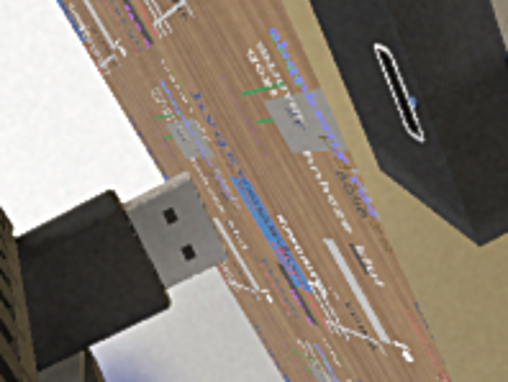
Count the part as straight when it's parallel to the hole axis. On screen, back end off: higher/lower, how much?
Higher, 2°
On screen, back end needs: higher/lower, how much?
Lower, 2°
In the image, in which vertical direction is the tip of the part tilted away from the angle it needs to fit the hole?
Down
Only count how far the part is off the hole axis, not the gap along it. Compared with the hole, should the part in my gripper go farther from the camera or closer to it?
It should go farther from the camera.
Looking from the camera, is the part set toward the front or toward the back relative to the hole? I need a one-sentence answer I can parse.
It is set toward the front.
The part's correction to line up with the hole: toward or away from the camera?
Away
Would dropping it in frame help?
No
